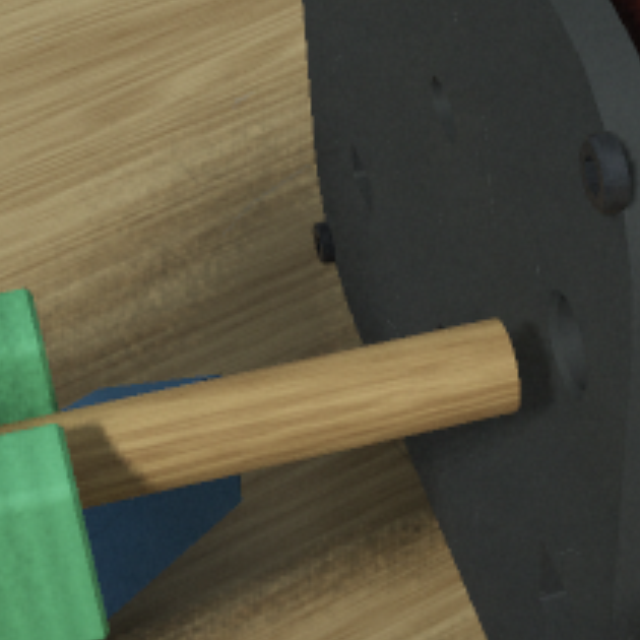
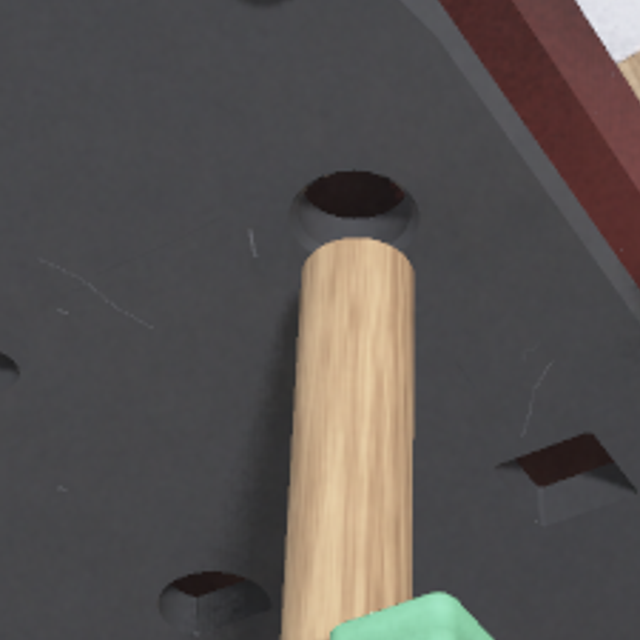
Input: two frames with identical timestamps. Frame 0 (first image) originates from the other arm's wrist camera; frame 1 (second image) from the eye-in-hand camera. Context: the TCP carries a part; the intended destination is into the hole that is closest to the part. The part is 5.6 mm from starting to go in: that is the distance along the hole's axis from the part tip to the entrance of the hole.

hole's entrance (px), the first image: [566, 344]
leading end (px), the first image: [505, 364]
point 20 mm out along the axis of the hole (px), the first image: [342, 396]
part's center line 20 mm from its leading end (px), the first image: [278, 415]
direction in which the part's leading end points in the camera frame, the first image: [0.96, -0.22, 0.16]
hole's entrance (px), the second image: [354, 218]
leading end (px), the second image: [358, 278]
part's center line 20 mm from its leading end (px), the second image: [350, 494]
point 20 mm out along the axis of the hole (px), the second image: [351, 423]
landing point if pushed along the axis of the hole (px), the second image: [358, 224]
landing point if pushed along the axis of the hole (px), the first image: [566, 350]
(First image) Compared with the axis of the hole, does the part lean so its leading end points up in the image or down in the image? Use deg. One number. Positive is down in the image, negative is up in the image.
1
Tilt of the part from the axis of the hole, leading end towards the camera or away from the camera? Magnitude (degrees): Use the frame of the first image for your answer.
1° towards
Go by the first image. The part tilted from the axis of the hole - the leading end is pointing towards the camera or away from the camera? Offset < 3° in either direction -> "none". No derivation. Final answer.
none
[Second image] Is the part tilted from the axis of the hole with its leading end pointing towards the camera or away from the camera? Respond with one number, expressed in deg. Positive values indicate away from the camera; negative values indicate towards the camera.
0
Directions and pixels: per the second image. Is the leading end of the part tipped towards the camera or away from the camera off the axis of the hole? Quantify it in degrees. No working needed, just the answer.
0°
